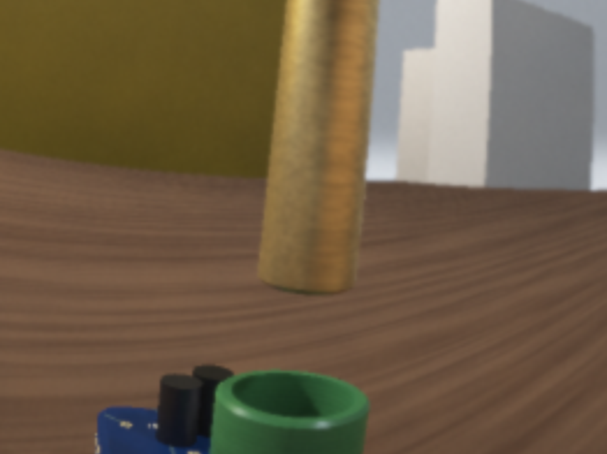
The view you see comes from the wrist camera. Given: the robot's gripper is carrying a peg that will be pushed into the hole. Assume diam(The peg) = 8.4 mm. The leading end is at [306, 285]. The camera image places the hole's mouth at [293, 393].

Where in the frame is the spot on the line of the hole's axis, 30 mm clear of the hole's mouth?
[326, 79]
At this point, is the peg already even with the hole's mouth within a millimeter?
no
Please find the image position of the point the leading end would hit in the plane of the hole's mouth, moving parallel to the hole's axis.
[293, 395]
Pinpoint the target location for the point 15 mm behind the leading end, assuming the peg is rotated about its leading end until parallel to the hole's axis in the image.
[322, 122]
